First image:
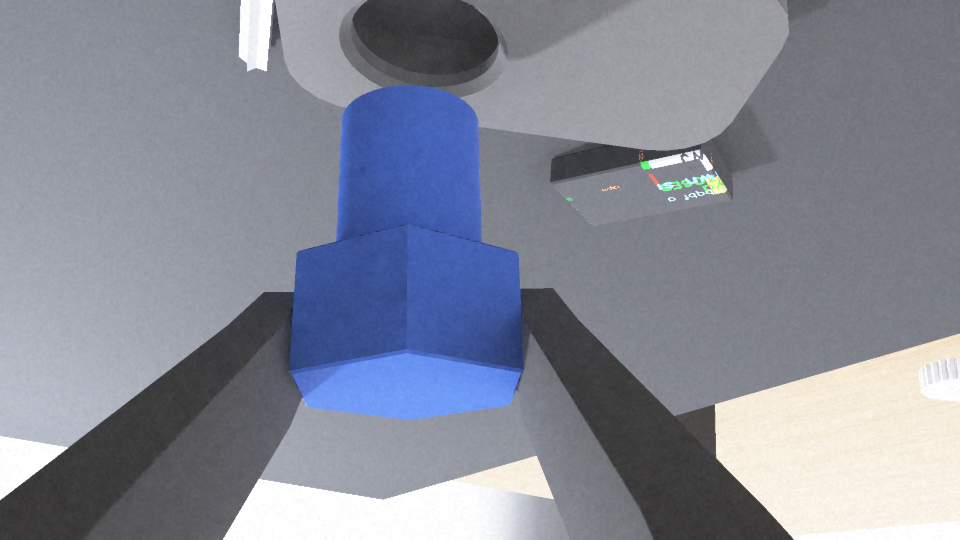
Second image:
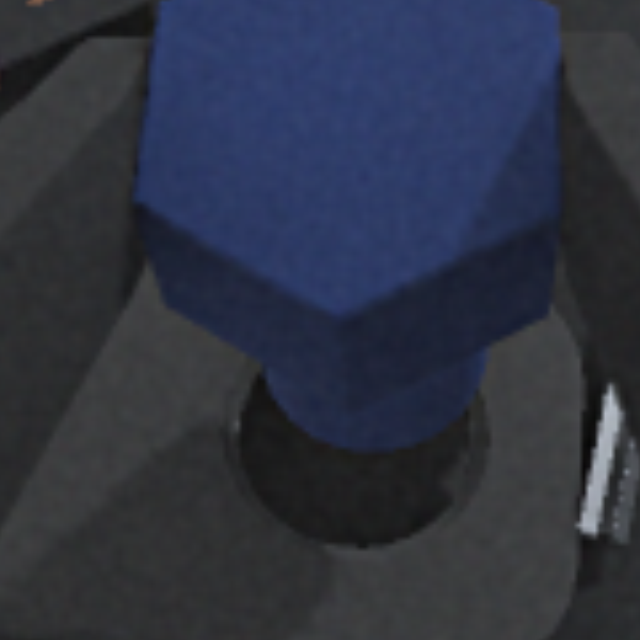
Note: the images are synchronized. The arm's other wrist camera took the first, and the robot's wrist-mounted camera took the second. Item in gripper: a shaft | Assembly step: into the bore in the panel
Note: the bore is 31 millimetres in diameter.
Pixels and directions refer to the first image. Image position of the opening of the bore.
(423, 49)

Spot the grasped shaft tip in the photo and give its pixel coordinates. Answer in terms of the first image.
(410, 125)

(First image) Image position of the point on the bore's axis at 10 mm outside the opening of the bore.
(417, 89)

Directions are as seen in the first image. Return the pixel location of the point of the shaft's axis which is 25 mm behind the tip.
(409, 234)

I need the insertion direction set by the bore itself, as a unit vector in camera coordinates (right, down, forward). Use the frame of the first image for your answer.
[0.09, -0.91, 0.41]

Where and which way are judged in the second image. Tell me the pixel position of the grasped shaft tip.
(374, 345)

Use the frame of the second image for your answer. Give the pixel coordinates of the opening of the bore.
(356, 430)

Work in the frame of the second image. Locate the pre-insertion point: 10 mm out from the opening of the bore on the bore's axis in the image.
(361, 403)

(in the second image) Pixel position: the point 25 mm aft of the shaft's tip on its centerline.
(364, 253)

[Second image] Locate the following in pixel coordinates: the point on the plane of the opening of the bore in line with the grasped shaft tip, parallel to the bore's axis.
(365, 390)

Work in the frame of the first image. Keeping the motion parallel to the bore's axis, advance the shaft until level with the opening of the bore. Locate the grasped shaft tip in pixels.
(419, 66)

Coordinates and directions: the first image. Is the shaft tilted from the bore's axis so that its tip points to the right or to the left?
left

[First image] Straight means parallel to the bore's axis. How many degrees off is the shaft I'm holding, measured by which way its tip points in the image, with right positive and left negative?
-6.6°

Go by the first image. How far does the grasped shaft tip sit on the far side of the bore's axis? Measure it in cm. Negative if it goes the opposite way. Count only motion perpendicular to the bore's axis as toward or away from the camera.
0.59

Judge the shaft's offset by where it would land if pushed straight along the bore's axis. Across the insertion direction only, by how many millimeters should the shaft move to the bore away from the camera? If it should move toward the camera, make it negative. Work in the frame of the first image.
-5.9 mm

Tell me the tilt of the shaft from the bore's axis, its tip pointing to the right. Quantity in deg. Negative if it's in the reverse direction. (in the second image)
6.6

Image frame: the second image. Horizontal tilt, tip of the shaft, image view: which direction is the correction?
Left

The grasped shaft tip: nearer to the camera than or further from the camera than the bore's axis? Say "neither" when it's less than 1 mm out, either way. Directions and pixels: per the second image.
further
